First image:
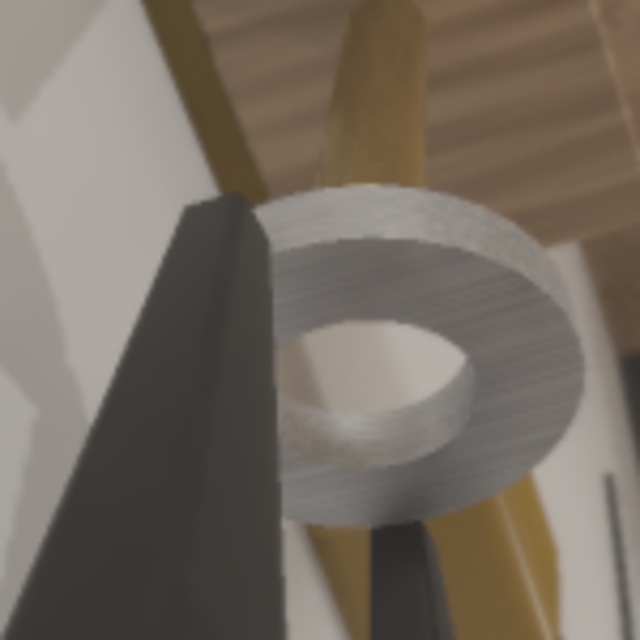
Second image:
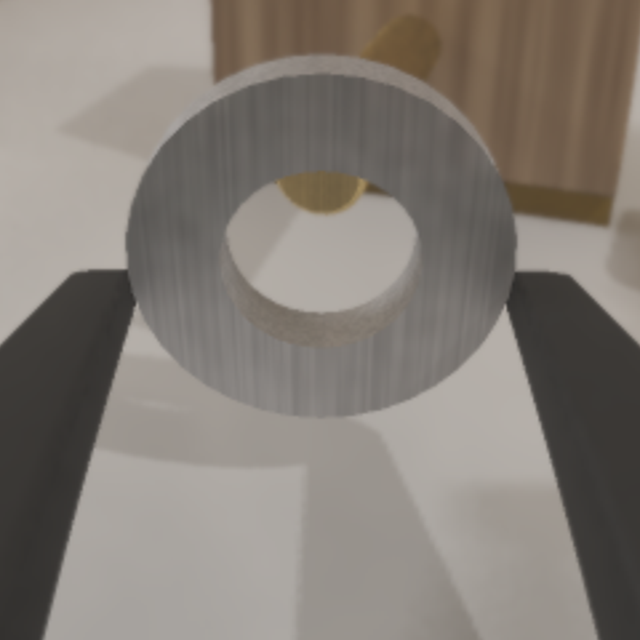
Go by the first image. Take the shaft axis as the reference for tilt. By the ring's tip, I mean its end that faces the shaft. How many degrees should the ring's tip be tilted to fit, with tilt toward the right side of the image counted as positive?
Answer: 6°

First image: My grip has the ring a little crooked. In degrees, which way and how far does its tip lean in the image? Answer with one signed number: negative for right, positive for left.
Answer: 6°

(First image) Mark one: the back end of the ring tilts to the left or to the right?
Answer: right

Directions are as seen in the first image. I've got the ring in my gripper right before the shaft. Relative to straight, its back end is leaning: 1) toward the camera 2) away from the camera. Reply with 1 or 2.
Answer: 2

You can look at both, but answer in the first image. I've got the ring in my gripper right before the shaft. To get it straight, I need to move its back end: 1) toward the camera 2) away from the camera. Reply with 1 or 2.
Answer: 1

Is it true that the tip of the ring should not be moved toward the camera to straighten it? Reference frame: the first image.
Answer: Yes

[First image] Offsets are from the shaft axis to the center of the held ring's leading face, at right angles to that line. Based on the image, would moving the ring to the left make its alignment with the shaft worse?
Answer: No

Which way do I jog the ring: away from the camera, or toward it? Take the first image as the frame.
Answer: toward

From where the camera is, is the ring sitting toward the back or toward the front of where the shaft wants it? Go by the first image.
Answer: back
